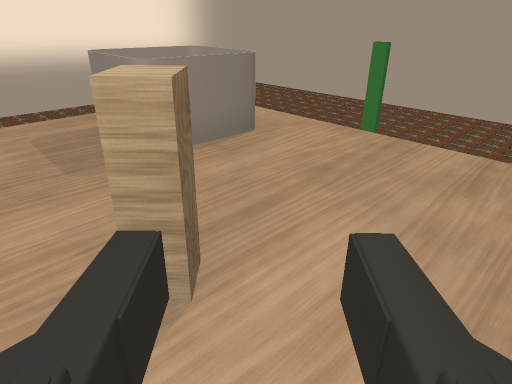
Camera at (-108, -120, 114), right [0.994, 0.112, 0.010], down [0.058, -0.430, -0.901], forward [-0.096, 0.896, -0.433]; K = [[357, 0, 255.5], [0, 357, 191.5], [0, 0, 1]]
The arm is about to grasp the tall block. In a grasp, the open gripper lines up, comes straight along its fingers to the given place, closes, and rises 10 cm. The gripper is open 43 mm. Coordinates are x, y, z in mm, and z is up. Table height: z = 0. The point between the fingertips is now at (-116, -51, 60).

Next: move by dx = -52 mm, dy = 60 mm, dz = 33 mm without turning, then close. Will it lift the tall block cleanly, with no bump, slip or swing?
Yes.
